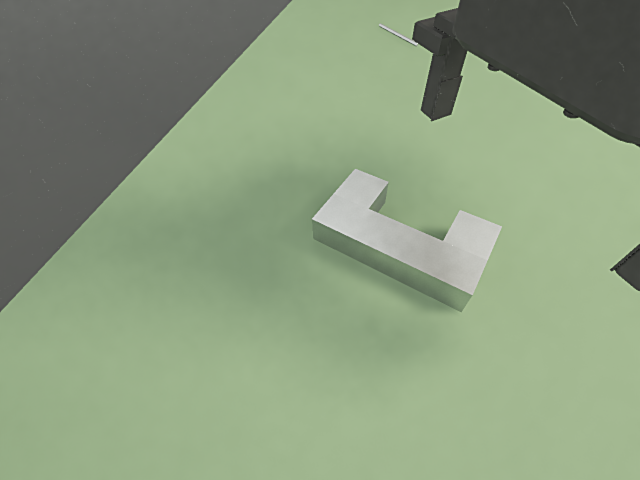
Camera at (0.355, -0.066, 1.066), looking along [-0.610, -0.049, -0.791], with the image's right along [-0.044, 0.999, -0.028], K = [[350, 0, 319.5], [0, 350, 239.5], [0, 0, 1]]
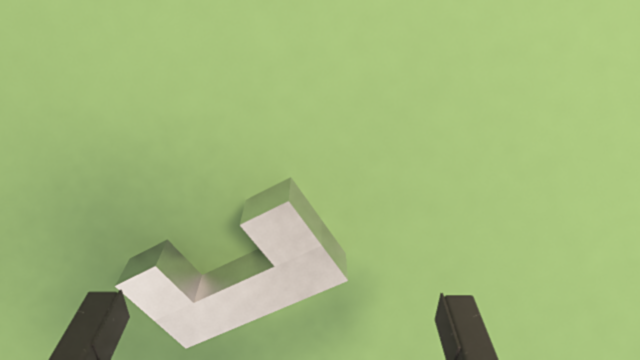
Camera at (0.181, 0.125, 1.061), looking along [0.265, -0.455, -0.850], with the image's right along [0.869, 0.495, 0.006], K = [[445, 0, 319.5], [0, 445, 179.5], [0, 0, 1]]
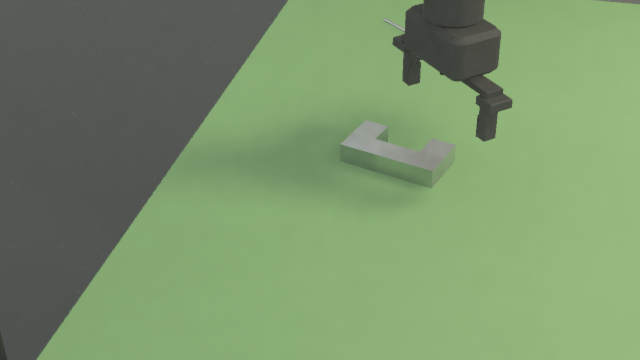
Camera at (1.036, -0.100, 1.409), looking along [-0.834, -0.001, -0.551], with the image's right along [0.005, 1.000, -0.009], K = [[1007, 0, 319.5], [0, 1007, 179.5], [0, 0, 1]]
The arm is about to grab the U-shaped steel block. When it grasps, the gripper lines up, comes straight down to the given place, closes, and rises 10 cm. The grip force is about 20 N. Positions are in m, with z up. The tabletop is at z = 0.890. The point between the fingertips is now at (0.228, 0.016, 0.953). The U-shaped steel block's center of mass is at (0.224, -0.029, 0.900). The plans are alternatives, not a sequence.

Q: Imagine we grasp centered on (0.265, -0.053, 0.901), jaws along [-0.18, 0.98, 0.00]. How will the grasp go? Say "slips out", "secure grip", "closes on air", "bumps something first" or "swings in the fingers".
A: bumps something first

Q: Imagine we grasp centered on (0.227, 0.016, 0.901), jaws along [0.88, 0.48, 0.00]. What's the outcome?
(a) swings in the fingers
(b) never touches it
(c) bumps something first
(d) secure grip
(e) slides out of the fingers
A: a

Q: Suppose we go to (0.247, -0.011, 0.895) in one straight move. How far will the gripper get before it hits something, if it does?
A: About 0.051 m
